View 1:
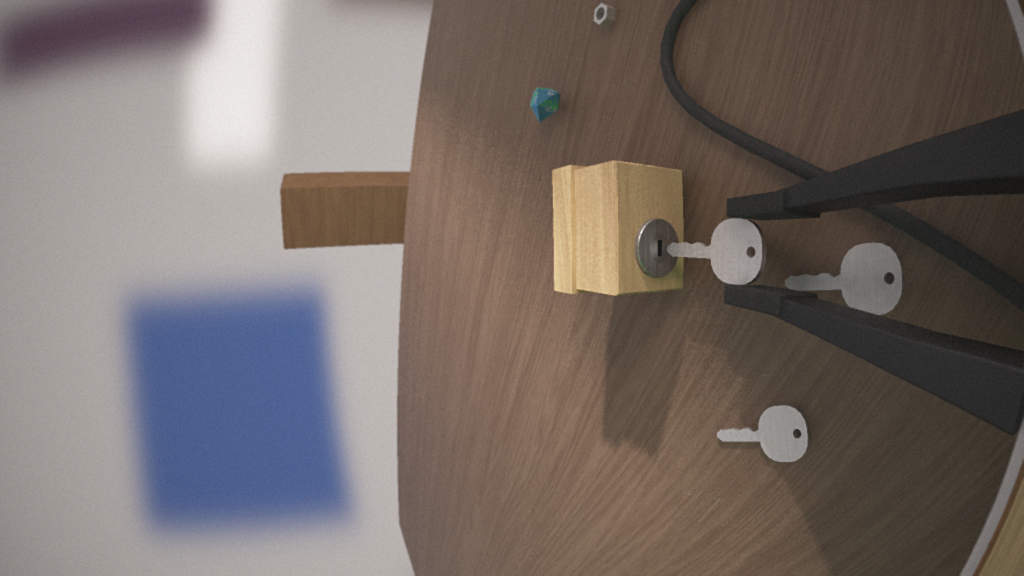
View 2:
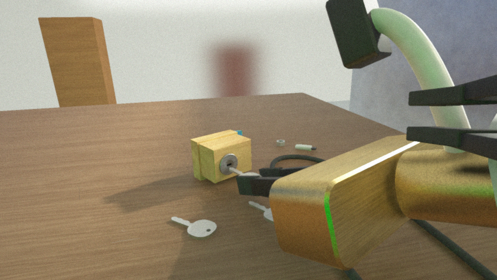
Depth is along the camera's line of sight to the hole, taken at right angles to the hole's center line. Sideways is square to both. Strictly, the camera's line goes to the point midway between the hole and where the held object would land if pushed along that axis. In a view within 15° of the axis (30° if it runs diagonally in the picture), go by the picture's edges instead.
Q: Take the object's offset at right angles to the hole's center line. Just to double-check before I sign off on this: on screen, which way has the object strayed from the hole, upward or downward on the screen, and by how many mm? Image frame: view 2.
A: Downward, 3.5 mm

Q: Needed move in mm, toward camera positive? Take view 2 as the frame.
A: 2.2 mm

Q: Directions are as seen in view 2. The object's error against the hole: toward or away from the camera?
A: Away

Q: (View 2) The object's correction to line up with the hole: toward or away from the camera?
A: Toward
